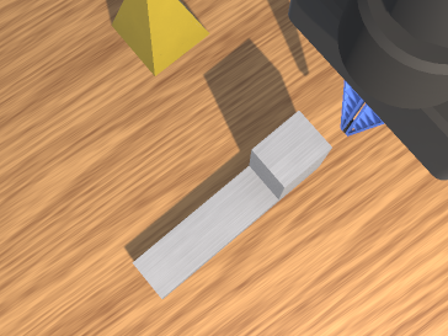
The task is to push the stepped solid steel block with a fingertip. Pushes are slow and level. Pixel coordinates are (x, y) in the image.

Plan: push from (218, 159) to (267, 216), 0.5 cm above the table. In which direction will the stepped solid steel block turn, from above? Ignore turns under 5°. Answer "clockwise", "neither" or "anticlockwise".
anticlockwise
